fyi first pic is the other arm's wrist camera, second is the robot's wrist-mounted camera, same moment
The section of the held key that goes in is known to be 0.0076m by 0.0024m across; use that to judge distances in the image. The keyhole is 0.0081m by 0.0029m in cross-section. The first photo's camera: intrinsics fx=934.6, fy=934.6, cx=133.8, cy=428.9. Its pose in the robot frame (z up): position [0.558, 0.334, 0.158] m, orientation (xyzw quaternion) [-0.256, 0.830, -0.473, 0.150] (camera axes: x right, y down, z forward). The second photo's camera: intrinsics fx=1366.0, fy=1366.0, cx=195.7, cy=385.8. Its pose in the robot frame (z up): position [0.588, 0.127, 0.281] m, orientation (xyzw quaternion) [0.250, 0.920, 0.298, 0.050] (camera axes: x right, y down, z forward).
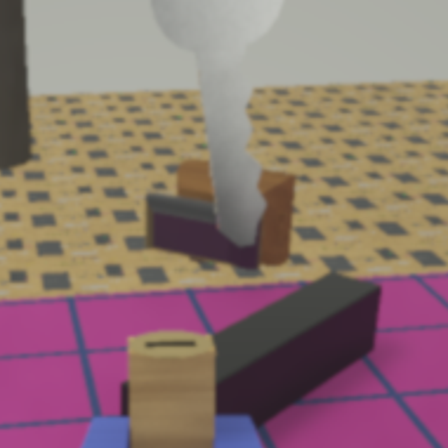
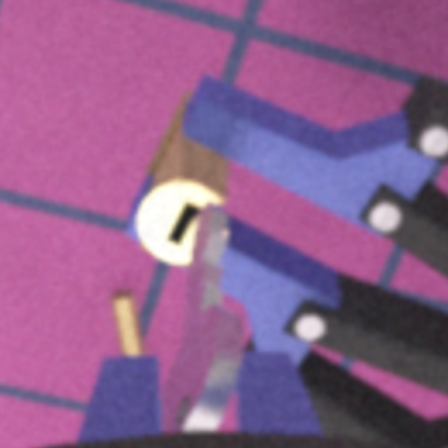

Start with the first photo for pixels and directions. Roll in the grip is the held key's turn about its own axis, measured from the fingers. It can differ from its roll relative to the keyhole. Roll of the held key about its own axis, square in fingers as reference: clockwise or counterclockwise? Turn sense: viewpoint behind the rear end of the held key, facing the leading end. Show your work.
Across its leading end, its midline runs from (238, 244) to (253, 241)
Square in the fingers, that would run from (239, 245) to (251, 240)
So it's rolled about 26° clockwise
Final answer: Clockwise

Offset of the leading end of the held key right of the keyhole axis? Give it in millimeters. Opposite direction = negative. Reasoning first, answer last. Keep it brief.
Leading end at (245, 243), keyhole at (170, 344)
Gap along the axis ≈ 16.1 mm
Pushed straight in, it lands at (243, 342)
Its miss has a component of 72.3 px right
Scale that way ≈ 6.25 px/mm
Offset = 72.3 / 6.25 = 11.6 mm
Final answer: 11.6

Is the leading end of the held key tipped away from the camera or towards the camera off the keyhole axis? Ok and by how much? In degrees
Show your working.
If it were straight, the held key would be seen about 78° from end-on
It's seen about 72° from end-on
Its rear end leans 78 - 72 = 6° towards the camera, so its leading end points away from the camera
Final answer: Away, 6 degrees

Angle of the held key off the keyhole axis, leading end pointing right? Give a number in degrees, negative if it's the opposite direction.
8
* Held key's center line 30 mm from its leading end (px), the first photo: (221, 34)
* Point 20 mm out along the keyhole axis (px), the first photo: (169, 218)
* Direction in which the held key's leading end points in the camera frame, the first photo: [0.17, 0.87, 0.46]
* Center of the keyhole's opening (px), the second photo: (182, 223)
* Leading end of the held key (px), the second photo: (211, 207)
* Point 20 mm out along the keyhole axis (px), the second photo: (173, 285)
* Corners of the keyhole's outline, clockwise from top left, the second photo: (185, 198), (202, 206), (180, 248), (163, 240)
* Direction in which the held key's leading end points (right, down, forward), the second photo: [0.05, -0.67, 0.74]
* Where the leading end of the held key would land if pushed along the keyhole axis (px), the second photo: (216, 162)
